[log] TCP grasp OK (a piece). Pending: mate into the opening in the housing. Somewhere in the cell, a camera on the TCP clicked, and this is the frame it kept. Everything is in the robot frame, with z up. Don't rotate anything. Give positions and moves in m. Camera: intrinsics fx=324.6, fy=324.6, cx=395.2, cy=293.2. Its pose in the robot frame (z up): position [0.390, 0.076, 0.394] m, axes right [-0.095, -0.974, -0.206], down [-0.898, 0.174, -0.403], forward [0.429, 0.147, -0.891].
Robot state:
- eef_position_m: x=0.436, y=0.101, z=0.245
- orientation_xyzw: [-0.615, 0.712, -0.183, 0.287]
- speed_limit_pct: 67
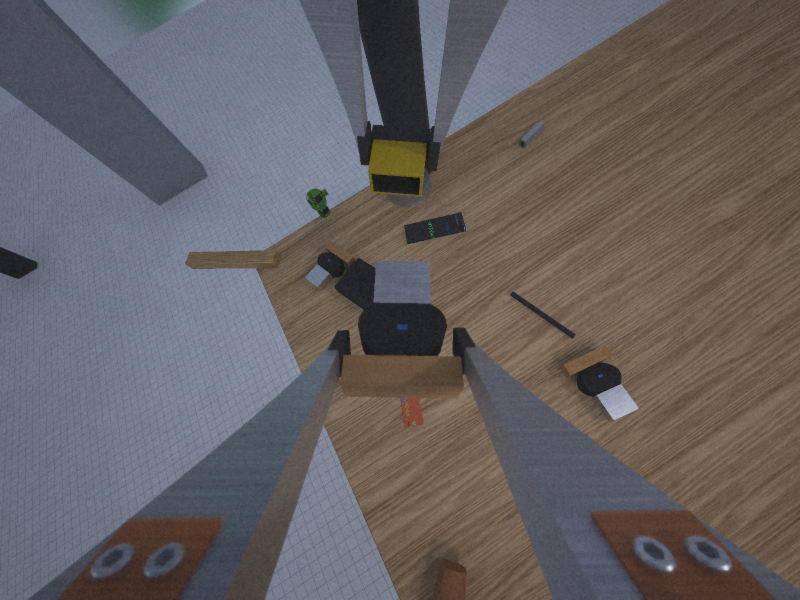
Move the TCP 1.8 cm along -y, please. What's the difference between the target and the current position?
x=0.000, y=-0.018, z=0.000

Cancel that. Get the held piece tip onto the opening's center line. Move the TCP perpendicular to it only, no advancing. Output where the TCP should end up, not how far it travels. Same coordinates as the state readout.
x=0.438, y=0.110, z=0.247

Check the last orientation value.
[-0.615, 0.712, -0.183, 0.287]
